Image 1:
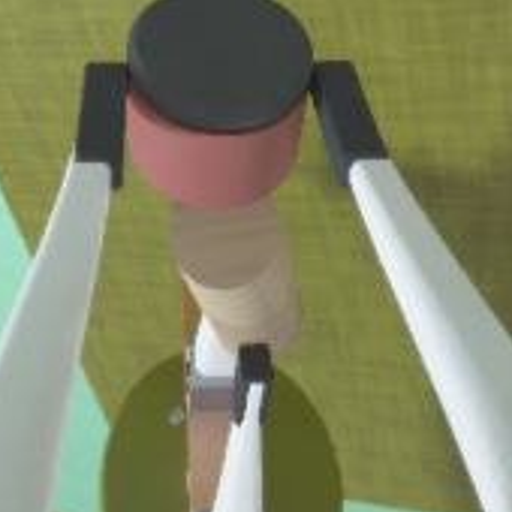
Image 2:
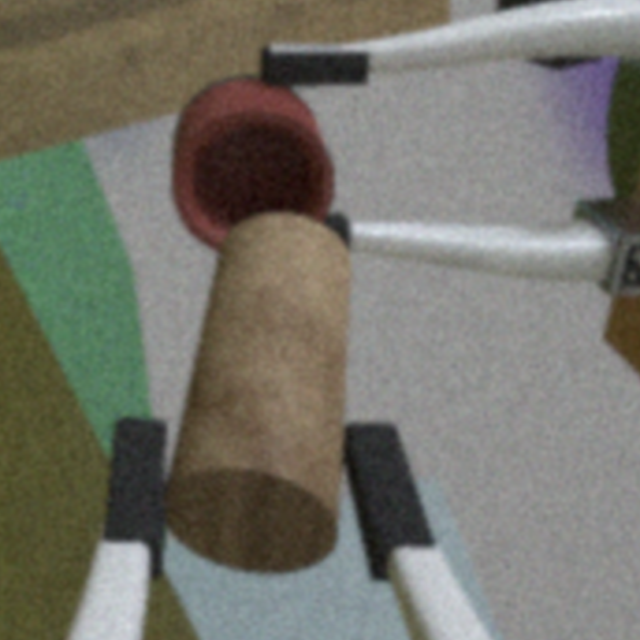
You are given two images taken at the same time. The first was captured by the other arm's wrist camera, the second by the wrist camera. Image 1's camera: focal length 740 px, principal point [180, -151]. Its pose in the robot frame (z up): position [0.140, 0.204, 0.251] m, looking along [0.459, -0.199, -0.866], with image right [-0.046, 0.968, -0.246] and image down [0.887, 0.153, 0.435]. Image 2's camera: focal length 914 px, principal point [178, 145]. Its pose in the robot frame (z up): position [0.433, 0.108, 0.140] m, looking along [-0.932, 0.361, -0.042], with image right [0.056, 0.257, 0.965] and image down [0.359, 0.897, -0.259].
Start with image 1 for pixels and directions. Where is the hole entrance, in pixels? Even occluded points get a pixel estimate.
[213, 129]
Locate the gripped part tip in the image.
[224, 226]
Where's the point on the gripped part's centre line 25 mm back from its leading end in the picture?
[240, 269]
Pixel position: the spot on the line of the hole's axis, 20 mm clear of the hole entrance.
[208, 191]
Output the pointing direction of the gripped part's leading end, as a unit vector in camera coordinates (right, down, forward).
[-0.20, -0.73, -0.65]
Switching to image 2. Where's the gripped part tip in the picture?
[283, 265]
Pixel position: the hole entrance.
[253, 187]
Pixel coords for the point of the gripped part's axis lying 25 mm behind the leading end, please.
[269, 369]
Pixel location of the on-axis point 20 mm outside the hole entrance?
[261, 231]
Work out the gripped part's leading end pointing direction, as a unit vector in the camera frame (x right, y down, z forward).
[0.18, -0.57, 0.80]
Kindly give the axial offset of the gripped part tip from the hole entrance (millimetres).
27
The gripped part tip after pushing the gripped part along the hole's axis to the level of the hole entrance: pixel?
[270, 202]
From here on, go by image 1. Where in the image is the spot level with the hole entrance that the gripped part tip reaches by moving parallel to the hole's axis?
[232, 145]
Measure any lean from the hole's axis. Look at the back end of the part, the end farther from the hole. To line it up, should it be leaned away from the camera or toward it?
Toward it
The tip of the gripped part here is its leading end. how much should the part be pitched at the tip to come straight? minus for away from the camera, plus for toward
-13°
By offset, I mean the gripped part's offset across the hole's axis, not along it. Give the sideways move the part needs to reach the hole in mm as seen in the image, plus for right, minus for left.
-4 mm
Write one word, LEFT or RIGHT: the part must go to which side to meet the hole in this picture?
LEFT
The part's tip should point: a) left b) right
b
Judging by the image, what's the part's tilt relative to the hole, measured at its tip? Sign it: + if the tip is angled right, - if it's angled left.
-12°
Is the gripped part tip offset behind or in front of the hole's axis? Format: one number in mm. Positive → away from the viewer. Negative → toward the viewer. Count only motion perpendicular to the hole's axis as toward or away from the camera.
-3
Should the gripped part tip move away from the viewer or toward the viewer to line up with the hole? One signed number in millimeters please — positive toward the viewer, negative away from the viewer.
-3
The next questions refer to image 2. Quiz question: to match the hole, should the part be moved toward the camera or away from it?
Toward it
